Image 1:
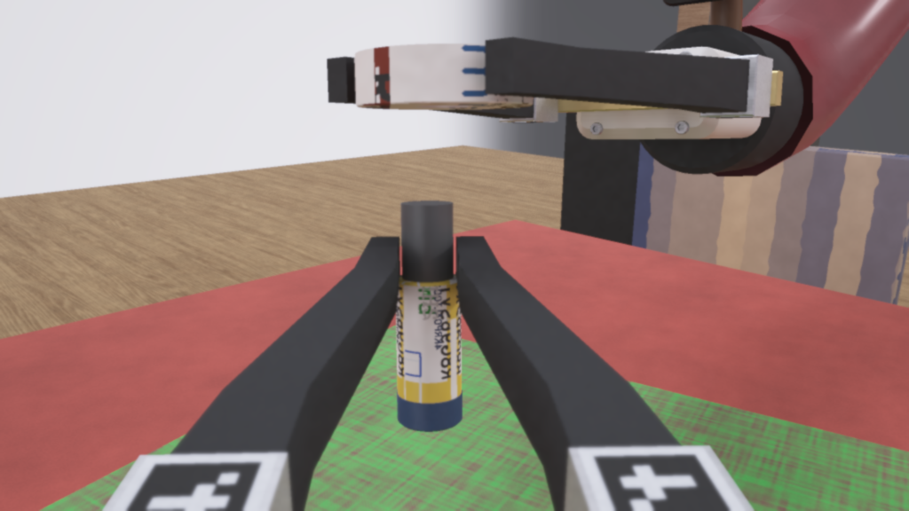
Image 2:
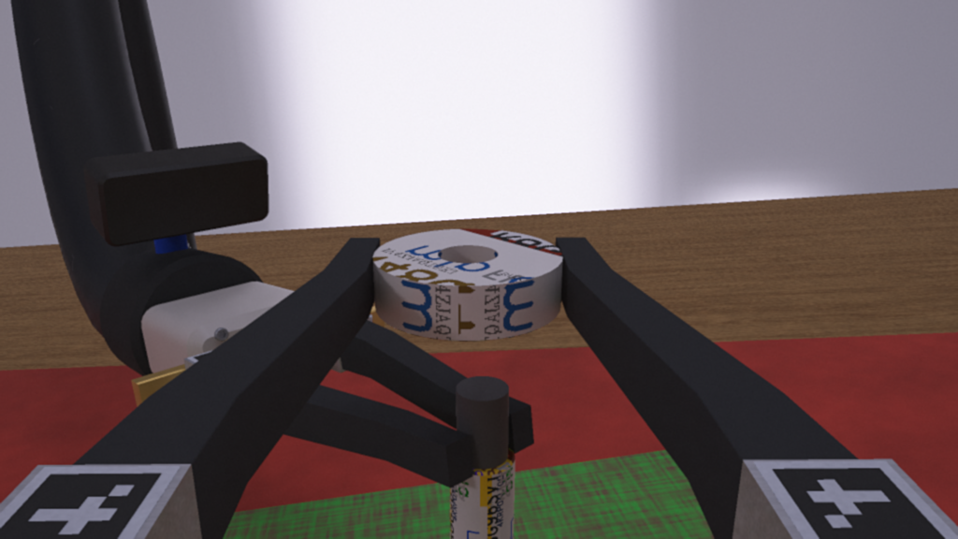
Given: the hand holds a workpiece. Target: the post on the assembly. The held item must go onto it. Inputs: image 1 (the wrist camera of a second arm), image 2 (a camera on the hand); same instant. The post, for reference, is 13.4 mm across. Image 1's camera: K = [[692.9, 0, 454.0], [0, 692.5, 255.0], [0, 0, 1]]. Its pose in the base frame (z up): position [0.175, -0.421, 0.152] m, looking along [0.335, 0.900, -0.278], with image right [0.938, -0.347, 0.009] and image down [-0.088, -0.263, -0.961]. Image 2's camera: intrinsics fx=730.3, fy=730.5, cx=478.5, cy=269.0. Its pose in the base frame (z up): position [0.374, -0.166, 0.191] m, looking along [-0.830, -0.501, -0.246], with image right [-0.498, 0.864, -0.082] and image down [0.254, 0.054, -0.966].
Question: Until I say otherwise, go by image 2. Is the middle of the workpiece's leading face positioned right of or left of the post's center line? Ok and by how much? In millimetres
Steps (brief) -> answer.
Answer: Leading end at (468, 304), post at (482, 388)
Gap along the axis ≈ 24.0 mm
Pushed straight on, it lands at (468, 394)
Its miss has a component of 14.1 px left
Scale that way ≈ 3.99 px/mm
Offset = 14.1 / 3.99 = 3.5 mm
Final answer: 3.5 mm left

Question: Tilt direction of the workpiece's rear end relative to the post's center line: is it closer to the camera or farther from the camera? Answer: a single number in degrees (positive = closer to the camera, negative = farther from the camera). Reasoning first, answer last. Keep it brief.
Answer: If it were straight, the workpiece would be seen about 69° from end-on
It's seen about 69° from end-on
Its rear end leans 69 - 69 = 0°
Final answer: 0

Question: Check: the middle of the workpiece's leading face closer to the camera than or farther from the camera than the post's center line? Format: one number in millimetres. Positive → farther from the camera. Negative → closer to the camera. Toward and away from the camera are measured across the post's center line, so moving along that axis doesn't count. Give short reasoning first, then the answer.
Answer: Image 2: leading end at (468, 304), post at (482, 388)
Image 1: leading end at (444, 106), post at (426, 202)
Let g be the gap along the axis, d the offset away from image 2's camera, and s the offset to the right in image 2
s ≈ -3.5 mm
In image 2 it looks 19.7 mm out along the axis: 0.88 g + 0.47 d = 19.7
In image 1 it looks 4.8 mm across the axis (right is positive): -0.67 d - 0.74 s = 4.8
Solving: g = 24.1 mm, d = -3.3 mm
Final answer: -3.3
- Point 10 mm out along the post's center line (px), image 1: (426, 163)
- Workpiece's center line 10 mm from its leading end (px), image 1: (444, 65)
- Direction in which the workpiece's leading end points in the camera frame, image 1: [0.01, 0.99, 0.17]
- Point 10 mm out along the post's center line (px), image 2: (482, 351)
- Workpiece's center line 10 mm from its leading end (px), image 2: (468, 264)
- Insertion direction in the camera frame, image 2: [0.00, 0.95, 0.32]
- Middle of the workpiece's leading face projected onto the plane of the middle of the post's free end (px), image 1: (445, 202)
